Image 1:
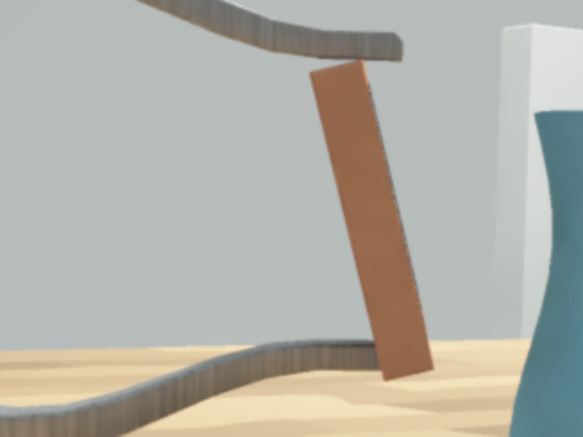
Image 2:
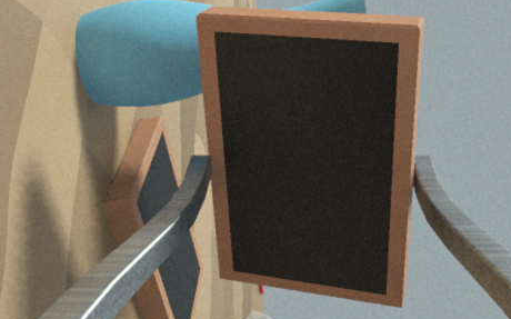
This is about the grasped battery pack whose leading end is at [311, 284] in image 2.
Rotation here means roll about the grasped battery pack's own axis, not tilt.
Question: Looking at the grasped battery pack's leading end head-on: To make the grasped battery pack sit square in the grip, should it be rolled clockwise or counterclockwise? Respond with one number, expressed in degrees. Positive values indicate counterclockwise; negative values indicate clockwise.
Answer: -15
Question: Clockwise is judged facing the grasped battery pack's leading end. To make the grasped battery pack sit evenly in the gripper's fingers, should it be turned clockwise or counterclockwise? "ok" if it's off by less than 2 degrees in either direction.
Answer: Clockwise
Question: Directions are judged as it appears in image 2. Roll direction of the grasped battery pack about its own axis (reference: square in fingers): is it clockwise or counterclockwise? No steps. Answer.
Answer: Clockwise
